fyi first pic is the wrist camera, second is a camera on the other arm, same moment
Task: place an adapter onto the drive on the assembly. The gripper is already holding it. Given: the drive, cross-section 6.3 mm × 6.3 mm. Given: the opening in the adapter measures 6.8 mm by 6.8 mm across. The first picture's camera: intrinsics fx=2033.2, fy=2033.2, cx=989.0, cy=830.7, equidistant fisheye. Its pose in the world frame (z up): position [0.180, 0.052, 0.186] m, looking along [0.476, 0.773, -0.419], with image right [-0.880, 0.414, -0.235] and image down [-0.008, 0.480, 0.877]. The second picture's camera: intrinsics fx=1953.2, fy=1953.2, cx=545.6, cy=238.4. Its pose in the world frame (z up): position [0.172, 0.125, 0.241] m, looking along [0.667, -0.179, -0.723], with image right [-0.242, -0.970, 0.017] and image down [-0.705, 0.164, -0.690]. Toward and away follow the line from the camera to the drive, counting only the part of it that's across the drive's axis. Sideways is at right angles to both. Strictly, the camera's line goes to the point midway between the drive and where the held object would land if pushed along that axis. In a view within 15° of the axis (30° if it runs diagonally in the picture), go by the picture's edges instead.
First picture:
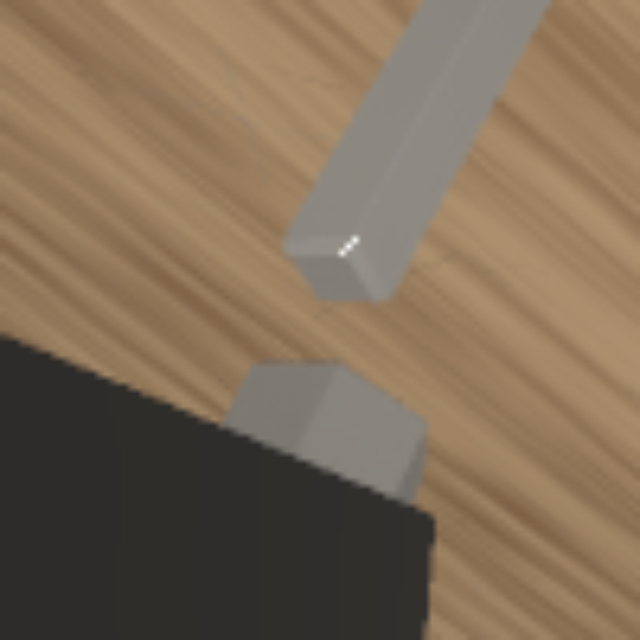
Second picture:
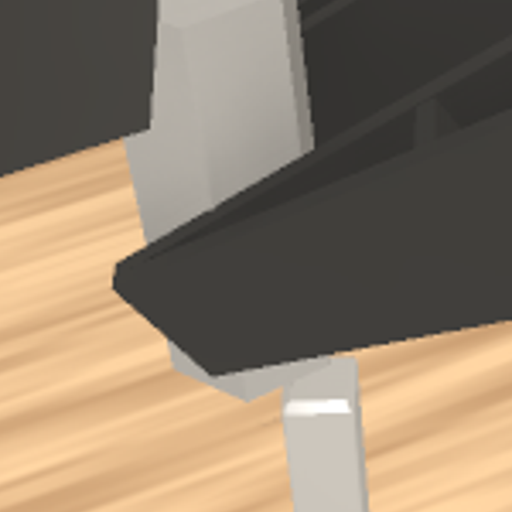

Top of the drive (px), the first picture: (331, 278)
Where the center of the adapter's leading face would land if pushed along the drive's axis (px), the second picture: (263, 400)
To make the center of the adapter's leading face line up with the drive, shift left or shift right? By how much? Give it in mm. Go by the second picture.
Right, 4.9 mm
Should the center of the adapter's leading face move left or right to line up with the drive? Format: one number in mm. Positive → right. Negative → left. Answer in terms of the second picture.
4.9
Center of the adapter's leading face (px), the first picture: (340, 418)
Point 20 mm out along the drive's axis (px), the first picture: (209, 516)
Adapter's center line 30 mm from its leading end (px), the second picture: (208, 61)
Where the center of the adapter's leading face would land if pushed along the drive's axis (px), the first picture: (388, 321)
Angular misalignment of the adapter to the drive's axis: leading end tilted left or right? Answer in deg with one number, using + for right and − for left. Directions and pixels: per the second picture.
1
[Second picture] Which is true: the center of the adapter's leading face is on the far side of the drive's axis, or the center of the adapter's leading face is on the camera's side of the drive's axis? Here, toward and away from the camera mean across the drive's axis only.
Camera's side
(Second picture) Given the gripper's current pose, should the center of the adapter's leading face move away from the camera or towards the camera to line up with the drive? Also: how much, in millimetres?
Away, 1.6 mm
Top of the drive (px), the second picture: (318, 379)
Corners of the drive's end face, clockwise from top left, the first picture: (284, 253), (345, 251), (379, 302), (318, 304)
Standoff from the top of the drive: 8.5 mm
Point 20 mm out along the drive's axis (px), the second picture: (302, 217)
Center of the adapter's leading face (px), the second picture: (254, 336)
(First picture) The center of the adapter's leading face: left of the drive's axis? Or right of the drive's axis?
Right
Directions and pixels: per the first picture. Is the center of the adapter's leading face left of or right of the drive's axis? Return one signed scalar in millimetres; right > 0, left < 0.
4.9
